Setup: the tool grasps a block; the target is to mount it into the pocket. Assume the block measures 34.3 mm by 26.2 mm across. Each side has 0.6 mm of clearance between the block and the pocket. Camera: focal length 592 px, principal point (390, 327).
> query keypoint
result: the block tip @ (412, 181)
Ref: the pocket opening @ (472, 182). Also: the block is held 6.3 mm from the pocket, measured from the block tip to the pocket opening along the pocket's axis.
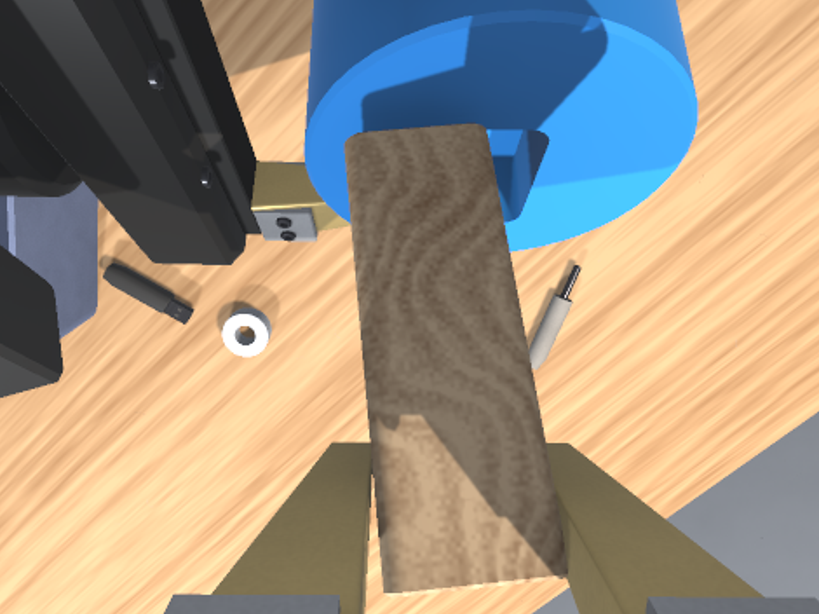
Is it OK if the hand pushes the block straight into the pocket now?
No. Tilt the block's rear end 6.0 deg left, pivoting on its tip. Shift the block 12.6 mm right and 11.0 mm away from the camera. Then slide it straight in.
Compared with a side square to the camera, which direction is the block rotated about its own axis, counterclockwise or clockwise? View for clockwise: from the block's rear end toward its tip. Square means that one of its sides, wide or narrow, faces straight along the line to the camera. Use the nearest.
clockwise
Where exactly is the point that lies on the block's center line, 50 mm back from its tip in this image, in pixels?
(445, 424)
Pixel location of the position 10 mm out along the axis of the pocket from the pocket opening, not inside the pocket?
(474, 221)
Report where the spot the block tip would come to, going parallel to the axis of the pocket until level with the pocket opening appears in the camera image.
(412, 155)
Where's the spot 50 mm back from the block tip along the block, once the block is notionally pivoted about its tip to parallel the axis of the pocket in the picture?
(415, 425)
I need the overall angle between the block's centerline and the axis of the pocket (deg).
6.0 deg
